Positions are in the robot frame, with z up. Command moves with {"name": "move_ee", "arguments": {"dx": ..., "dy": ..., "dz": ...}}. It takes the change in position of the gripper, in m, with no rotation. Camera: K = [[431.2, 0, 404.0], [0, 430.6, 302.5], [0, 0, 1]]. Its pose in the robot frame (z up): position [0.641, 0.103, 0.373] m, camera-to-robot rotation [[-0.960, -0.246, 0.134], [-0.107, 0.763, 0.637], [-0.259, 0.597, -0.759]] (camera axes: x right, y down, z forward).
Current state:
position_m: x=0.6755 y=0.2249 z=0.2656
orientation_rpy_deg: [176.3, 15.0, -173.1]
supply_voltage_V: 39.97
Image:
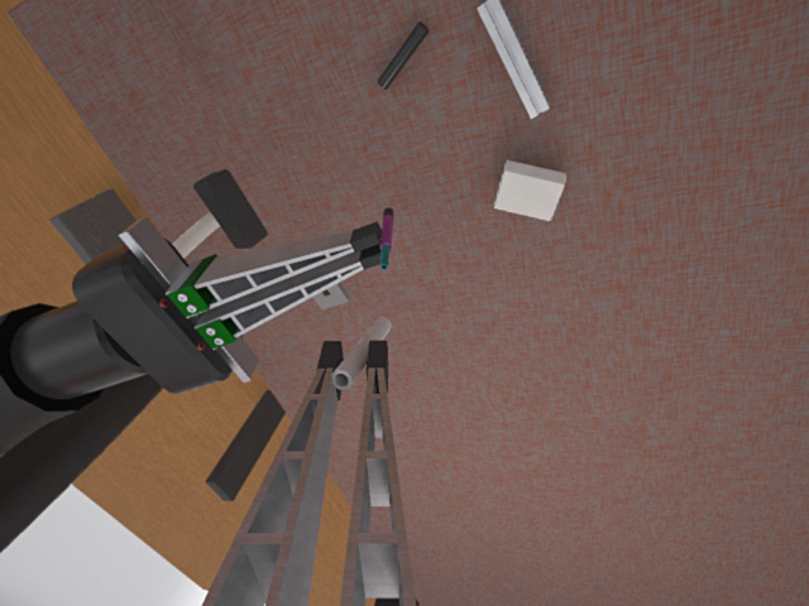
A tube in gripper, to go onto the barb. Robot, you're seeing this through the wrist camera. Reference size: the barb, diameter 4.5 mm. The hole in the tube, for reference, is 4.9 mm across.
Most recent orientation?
[176.3, 15.0, -173.1]

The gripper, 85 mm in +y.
{"name": "move_ee", "arguments": {"dx": 0.0000, "dy": 0.0850, "dz": 0.0000}}
